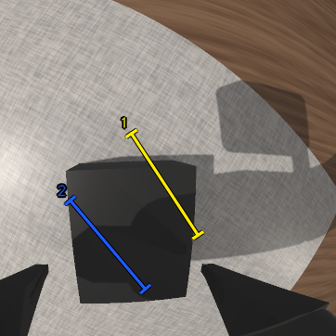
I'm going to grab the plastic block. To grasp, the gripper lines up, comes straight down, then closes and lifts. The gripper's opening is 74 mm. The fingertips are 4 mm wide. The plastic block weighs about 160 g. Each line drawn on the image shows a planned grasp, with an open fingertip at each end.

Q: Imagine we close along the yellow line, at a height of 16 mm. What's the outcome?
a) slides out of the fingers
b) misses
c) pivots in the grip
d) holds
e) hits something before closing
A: a
